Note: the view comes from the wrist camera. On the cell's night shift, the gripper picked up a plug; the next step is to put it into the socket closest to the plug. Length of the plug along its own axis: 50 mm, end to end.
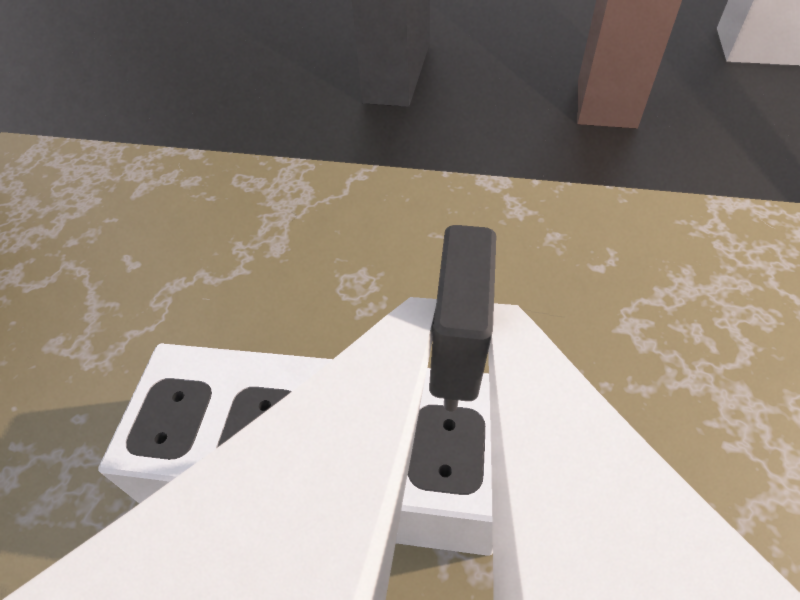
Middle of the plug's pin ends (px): (452, 378)
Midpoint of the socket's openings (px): (447, 447)
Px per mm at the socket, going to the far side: 2.4
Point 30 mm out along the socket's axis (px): (449, 411)
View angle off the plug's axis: 31°
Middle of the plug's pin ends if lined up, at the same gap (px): (451, 378)
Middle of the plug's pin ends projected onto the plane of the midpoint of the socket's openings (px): (448, 447)

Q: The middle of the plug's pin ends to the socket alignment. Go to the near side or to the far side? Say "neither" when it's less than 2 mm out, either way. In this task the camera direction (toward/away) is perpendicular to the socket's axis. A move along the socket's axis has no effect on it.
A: neither

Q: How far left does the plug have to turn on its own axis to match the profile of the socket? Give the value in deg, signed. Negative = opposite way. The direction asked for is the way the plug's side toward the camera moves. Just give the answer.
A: 0

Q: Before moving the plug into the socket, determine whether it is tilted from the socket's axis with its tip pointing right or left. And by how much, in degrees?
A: Left, 2°

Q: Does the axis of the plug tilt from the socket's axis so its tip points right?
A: No

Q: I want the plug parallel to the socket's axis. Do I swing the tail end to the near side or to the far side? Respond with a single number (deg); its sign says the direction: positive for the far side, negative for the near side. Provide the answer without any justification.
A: -1
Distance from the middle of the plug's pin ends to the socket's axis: 0.3 mm
